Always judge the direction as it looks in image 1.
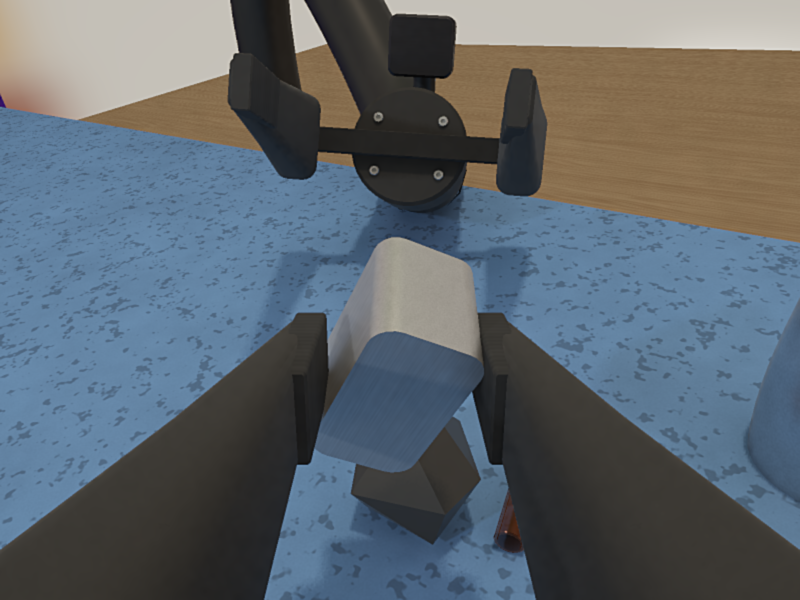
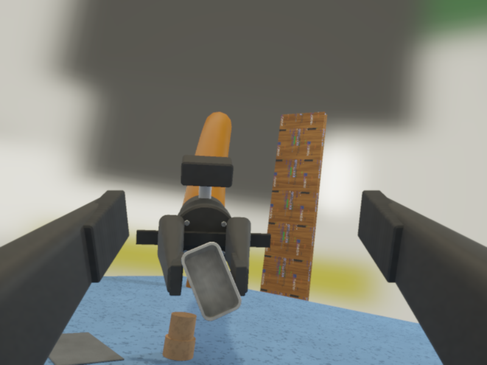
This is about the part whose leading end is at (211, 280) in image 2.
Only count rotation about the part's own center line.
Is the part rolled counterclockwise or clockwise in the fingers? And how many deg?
clockwise, 24°
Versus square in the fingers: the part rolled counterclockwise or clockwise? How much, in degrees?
clockwise, 24°
